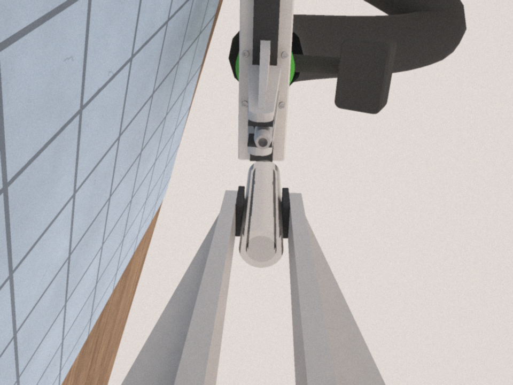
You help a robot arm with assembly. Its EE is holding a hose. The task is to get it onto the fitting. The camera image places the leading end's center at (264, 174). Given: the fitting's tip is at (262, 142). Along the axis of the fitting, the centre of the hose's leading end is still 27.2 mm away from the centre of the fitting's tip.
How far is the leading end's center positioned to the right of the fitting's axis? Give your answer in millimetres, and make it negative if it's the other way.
1
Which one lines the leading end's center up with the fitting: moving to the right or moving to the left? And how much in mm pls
left, 1 mm
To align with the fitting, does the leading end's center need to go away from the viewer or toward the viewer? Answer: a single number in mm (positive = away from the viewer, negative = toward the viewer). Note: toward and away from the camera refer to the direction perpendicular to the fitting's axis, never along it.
-4
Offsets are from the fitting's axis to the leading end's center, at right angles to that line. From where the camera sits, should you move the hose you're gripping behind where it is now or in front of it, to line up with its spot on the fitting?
In front
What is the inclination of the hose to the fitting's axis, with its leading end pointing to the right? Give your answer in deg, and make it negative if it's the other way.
0
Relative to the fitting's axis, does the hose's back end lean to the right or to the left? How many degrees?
0°
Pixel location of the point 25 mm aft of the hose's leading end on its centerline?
(262, 204)
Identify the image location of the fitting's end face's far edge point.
(262, 149)
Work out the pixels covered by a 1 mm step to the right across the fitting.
2.3
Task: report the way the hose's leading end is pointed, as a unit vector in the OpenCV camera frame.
[0.03, -0.43, 0.90]
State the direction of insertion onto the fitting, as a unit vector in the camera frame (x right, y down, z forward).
[0.03, -0.43, 0.90]
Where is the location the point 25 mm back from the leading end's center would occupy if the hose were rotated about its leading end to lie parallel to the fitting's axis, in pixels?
(262, 204)
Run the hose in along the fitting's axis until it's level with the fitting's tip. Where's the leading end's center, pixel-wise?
(265, 150)
